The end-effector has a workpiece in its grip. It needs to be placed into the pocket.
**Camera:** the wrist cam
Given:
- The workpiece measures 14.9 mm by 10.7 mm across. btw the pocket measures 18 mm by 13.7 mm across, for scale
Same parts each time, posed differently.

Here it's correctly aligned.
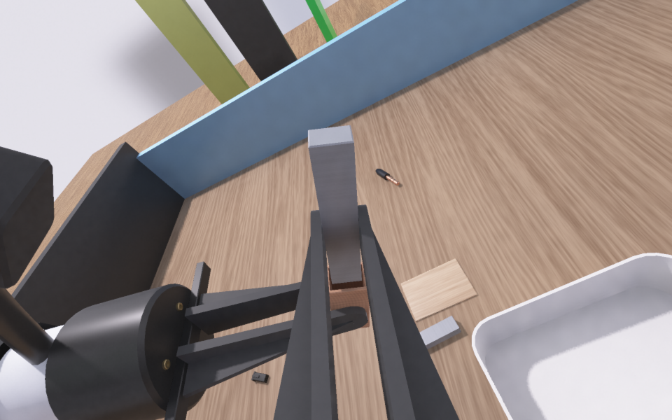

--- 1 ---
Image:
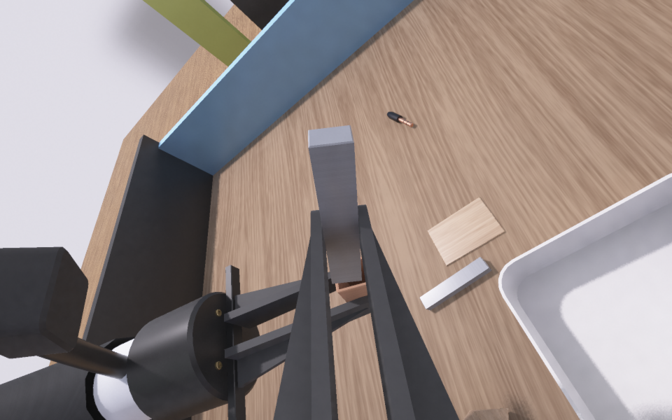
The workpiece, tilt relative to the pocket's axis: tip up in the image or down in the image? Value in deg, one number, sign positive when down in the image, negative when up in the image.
12
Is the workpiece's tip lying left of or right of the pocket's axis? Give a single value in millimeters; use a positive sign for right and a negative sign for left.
0
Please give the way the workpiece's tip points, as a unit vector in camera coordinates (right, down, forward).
[0.09, 0.70, 0.71]
